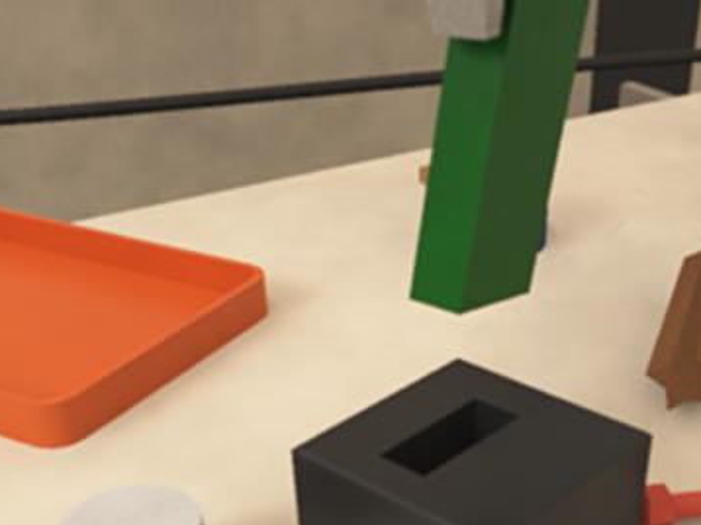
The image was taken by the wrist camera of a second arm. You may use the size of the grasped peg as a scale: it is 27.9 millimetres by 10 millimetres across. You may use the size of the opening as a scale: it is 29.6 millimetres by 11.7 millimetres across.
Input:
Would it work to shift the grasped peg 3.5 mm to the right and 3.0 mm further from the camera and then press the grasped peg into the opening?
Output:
No. That move goes the wrong way. Swing the grasped peg's top 9.4° to the left and 10.1° nearer to the camera, pivoting on its tip. Twist it 10.4° clockwise, as seen from its top. Move the grasped peg 3.5 mm to the left and 3.0 mm further from the camera. Then push it straight in.
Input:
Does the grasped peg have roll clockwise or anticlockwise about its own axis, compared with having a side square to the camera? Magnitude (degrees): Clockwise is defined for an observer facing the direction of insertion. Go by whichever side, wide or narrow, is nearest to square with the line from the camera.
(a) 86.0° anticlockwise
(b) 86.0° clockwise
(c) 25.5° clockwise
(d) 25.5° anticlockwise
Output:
c
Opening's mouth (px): (451, 435)
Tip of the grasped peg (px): (471, 296)
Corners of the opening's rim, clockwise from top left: (378, 455), (475, 398), (520, 416), (424, 477)
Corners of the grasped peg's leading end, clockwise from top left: (408, 299), (483, 278), (529, 292), (459, 315)
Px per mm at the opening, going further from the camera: 2.6
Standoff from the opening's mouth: 30.6 mm
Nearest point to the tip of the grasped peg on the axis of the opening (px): (452, 288)
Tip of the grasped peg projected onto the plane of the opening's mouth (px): (469, 443)
